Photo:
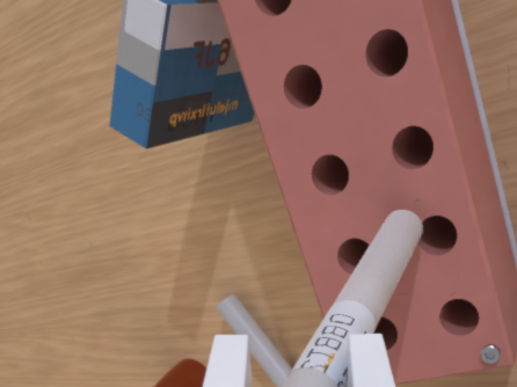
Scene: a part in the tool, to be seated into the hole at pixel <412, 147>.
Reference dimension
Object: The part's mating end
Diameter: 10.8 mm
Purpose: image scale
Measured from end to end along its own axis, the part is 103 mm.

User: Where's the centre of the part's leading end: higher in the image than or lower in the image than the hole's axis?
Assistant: lower

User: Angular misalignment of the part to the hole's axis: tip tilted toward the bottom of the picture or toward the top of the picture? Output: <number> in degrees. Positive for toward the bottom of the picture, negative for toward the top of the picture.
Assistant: -12

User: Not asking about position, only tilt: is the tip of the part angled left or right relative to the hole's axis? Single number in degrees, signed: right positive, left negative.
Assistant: 0

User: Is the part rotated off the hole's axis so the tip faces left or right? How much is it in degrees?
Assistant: 0°
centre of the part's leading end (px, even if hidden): (404, 226)
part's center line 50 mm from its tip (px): (352, 319)
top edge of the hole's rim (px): (414, 125)
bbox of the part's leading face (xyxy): [387, 210, 421, 242]
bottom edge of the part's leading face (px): (403, 242)
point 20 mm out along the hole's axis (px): (395, 157)

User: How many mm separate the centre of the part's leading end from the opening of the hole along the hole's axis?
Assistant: Unclear when looking along the axis: about 0 to 15 mm. A side view would settle it.
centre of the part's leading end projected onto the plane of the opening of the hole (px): (407, 223)
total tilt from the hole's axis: 12°
